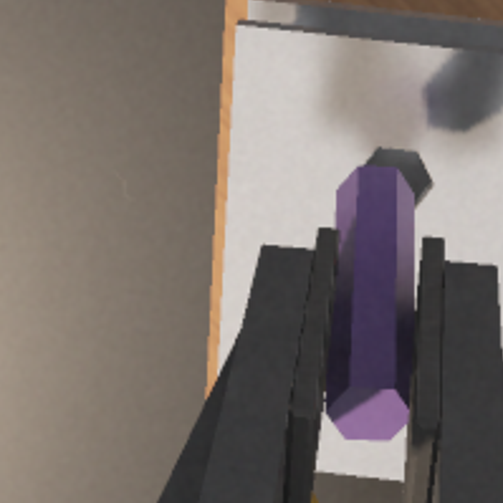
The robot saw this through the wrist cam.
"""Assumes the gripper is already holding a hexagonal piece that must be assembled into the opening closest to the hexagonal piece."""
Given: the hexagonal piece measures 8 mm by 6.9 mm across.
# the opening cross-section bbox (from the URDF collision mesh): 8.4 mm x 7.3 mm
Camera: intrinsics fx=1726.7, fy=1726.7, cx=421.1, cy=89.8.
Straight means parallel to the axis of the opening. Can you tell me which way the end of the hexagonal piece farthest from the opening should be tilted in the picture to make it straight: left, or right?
Left

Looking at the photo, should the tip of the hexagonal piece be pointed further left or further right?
It should be pointed further right.

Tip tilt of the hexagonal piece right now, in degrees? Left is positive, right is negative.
+6.5°

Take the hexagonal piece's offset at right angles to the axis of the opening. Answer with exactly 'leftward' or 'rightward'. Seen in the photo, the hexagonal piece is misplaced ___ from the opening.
leftward

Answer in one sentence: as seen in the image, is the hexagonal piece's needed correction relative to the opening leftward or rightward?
Its needed correction is rightward.

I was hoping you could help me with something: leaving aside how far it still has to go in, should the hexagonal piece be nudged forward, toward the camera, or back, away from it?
back

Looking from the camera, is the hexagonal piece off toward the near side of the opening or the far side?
Near side

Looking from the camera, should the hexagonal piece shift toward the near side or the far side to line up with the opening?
Far side

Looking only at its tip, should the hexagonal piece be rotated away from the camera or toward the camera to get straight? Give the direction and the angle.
Away from the camera, 14.4°

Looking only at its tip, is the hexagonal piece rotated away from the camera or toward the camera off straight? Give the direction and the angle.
Toward the camera, 14.4°
